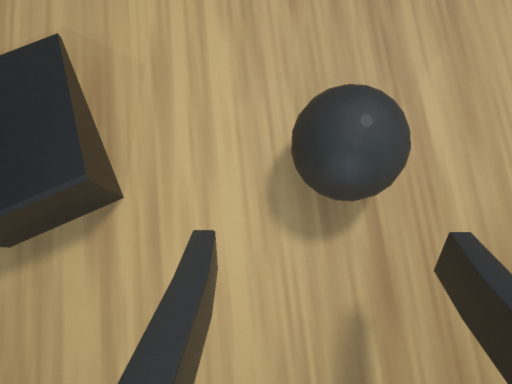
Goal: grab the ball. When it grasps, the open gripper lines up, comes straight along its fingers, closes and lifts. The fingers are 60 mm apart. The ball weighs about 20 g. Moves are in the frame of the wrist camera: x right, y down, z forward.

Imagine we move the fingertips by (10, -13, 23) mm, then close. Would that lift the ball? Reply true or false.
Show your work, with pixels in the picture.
Open fingertips: (255, 200) and (435, 201)
Their height above the table: 22 mm
Way in: clear.
The fingers overlap it by 3 mm from their tips.
They meet a corner or a slope.
That's too steep for friction to hold.
Answer: false
